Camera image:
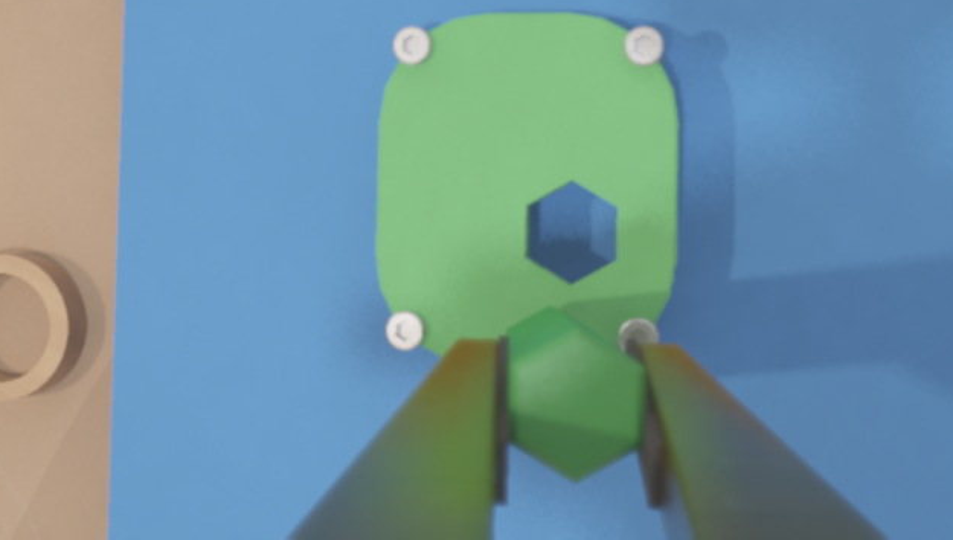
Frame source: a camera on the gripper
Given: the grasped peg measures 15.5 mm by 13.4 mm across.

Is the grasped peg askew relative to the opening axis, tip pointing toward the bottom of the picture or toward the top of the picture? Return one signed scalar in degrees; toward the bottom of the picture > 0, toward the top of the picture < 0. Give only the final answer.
1
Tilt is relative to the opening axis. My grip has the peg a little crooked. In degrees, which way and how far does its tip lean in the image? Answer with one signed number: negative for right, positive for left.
8°
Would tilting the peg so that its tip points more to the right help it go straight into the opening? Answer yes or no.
yes
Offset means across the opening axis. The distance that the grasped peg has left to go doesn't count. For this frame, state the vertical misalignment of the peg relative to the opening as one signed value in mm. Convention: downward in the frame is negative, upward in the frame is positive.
-18.9 mm
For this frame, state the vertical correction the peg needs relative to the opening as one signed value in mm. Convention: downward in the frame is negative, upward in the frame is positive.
+18.9 mm
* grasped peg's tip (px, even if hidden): (549, 354)
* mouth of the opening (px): (570, 232)
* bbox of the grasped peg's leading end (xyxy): [510, 313, 588, 397]
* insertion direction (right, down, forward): [0.16, 0.04, 0.99]
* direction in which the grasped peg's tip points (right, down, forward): [0.02, 0.06, 1.00]
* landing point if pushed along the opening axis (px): (552, 352)
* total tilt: 8°
